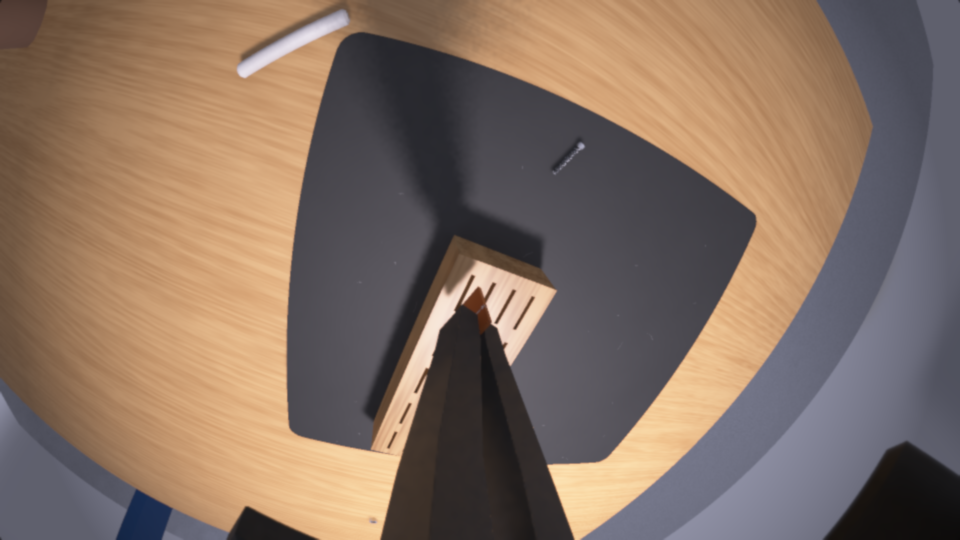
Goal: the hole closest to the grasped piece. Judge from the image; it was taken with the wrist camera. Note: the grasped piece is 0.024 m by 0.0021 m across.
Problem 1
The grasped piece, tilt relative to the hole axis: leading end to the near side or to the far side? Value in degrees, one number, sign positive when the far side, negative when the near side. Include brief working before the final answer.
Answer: Leading end at (465, 303)
10 mm back along its center line: (467, 313)
If it were straight, that would be at (467, 313)
The difference has a component of 0.0 px to the far side
At about 1.68 px/mm, that's 0.0 / 1.68 = 0.0 mm
Its tail end leans asin(0.0 / 10) = 0° that way
So: 0
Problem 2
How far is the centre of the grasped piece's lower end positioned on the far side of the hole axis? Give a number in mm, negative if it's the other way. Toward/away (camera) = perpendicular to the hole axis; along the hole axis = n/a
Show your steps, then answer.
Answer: Leading end at (465, 303), hole at (464, 293)
Gap along the axis ≈ 10.7 mm
Pushed straight in, it lands at (462, 293)
Its miss has a component of 0.8 px to the near side
Scale that way ≈ 1.58 px/mm
Offset = 0.8 / 1.58 = 0.5 mm
So: -0.5
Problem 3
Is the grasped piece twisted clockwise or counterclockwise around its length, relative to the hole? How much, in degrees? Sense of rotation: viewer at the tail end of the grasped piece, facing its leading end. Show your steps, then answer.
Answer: Across its leading end, its midline runs from (451, 319) to (479, 286)
Matched to the hole, that would run from (456, 321) to (474, 284)
So it's rolled about 14° clockwise
So: 14° clockwise
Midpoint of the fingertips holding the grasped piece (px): (468, 329)
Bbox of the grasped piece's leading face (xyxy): [449, 285, 481, 320]
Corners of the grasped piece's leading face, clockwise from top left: (478, 285), (481, 287), (452, 320), (449, 318)
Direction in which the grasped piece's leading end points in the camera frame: [-0.15, -0.43, 0.89]
